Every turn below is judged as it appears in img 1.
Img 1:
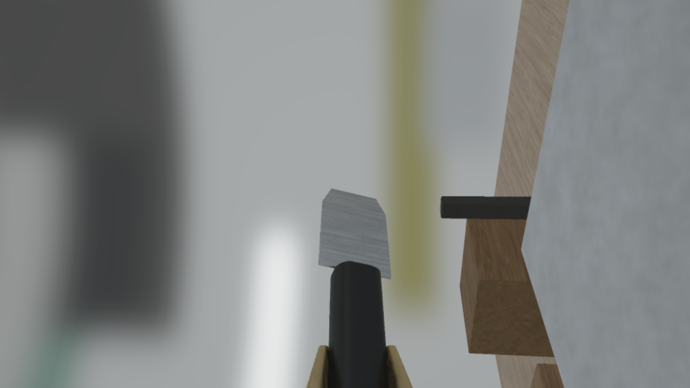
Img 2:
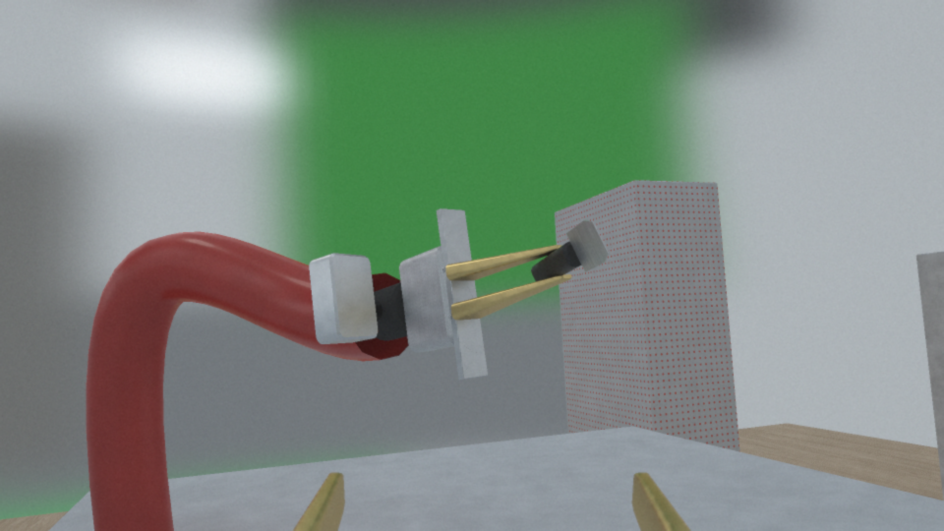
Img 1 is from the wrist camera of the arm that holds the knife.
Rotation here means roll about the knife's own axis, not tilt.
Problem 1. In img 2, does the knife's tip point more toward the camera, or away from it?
Toward
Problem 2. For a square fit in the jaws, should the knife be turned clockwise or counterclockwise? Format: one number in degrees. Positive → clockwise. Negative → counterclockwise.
-18
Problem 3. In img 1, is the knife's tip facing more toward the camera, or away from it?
Away
